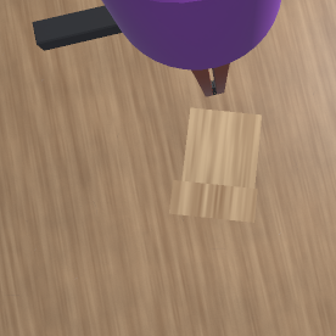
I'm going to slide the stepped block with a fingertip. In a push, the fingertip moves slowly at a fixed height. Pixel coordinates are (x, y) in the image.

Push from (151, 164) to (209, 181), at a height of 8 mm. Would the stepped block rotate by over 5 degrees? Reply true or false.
false
